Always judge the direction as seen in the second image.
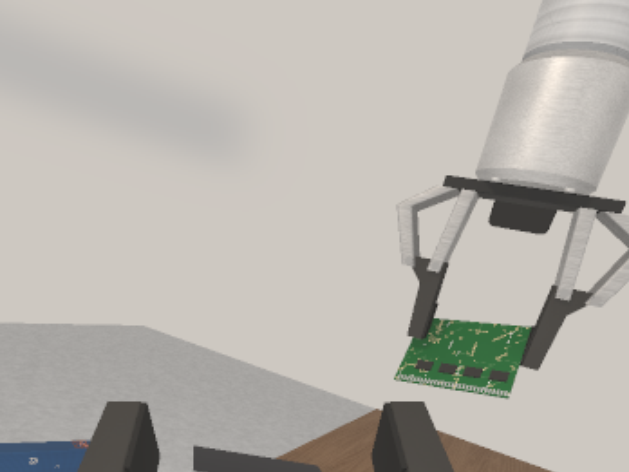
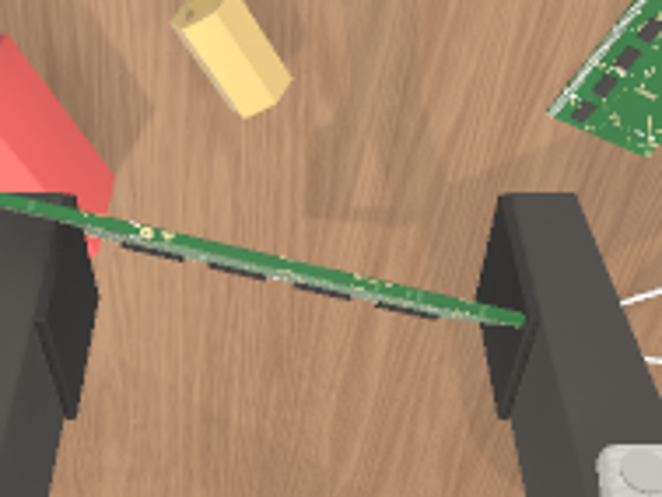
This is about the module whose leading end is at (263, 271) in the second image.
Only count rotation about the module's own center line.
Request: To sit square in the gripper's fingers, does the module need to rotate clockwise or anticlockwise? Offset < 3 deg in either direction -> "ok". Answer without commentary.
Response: Anticlockwise

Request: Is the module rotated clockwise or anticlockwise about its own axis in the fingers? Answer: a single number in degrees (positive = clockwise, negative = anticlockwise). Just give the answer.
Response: 13
